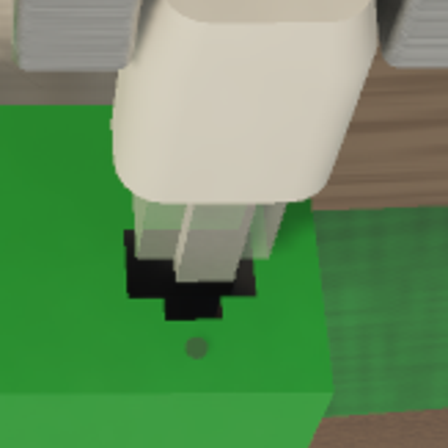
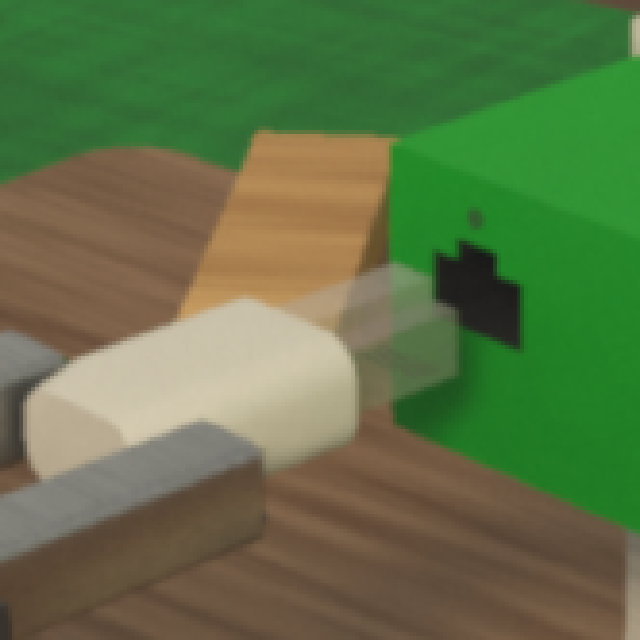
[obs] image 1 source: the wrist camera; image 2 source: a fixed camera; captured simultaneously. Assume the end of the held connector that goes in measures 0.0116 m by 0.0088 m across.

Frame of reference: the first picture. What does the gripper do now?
It's lined up and straight, so slide it straight in.
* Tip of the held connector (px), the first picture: (199, 225)
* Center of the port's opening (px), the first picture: (189, 263)
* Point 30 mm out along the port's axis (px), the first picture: (230, 98)
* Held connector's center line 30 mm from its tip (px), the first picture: (244, 45)
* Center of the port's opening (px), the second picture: (477, 300)
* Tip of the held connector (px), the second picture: (415, 323)
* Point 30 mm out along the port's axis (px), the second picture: (237, 393)
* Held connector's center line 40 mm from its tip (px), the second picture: (82, 452)
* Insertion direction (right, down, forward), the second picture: [0.72, -0.29, 0.63]
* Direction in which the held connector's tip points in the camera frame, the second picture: [0.72, -0.29, 0.63]
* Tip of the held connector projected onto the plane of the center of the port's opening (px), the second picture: (477, 299)
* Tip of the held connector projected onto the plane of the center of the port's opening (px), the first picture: (190, 264)

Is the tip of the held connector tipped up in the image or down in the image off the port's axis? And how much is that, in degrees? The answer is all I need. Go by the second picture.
0 deg
